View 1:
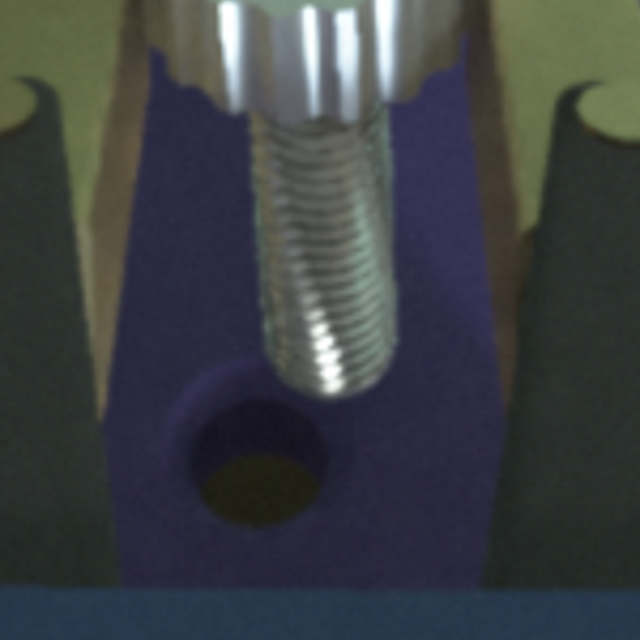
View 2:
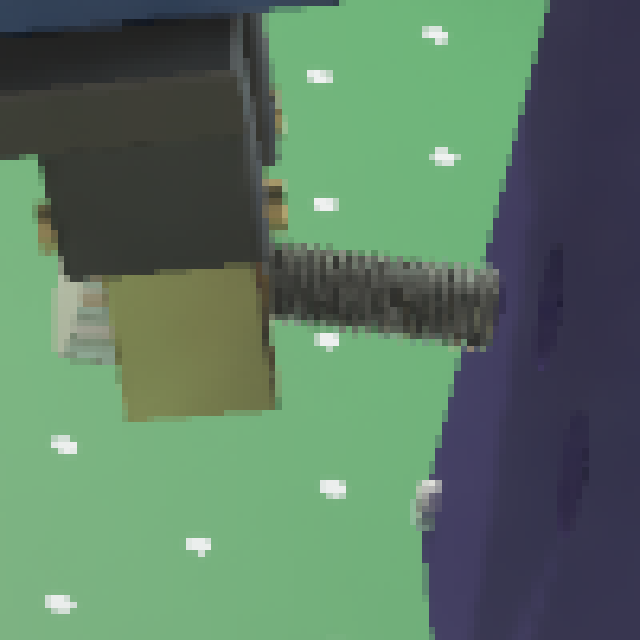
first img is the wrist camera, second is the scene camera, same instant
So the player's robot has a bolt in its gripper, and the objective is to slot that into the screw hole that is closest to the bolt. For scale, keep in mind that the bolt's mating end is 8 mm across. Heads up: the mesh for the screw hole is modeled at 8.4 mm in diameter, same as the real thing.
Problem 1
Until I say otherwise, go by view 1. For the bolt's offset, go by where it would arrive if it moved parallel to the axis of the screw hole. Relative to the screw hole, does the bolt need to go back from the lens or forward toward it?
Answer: Forward toward the lens, 3.8 mm.
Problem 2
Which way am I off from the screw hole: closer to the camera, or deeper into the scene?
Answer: Deeper into the scene.
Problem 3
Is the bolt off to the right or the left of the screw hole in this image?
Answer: The right
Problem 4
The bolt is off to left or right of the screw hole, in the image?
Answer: Right
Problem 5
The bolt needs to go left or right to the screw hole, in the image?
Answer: Left
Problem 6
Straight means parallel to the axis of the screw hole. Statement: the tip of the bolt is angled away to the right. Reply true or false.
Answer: true
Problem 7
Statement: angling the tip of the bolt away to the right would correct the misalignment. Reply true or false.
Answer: false
